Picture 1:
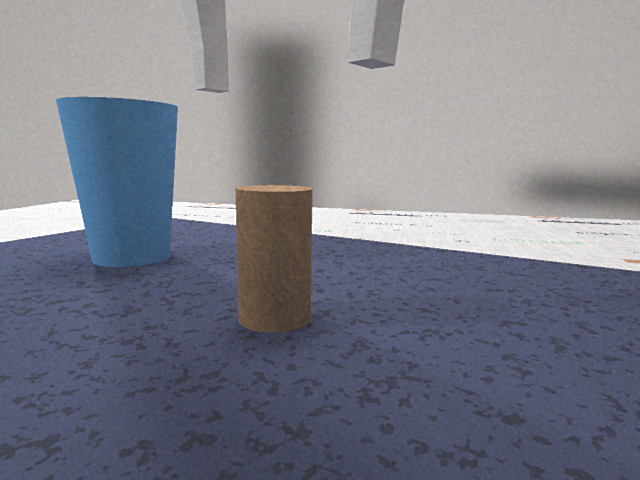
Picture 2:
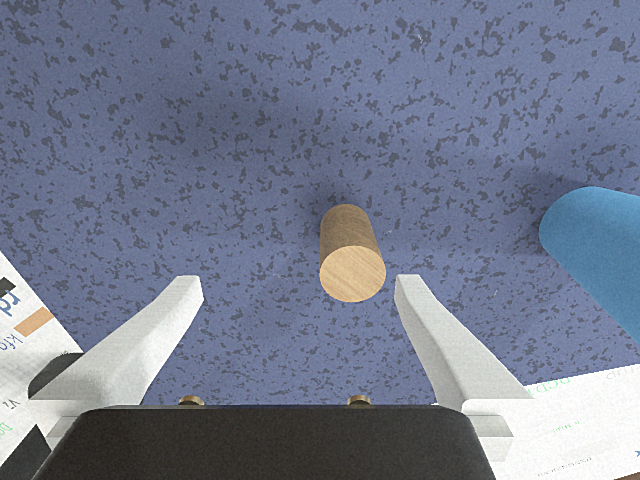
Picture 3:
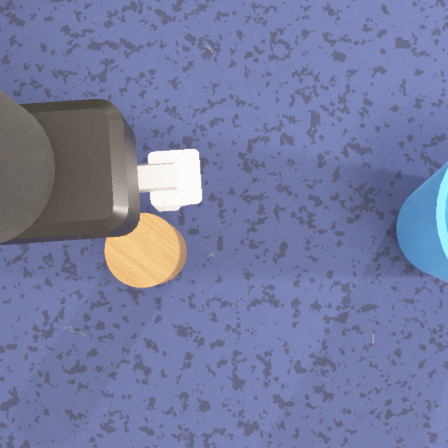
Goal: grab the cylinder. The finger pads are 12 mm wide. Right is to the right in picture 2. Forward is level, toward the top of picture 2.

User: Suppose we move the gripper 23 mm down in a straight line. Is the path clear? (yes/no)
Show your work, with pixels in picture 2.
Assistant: Path of the gripper's tip: [297, 288] to [301, 259]
Height above the table: 105 mm to 82 mm
Nothing is in the way.
Answer: yes
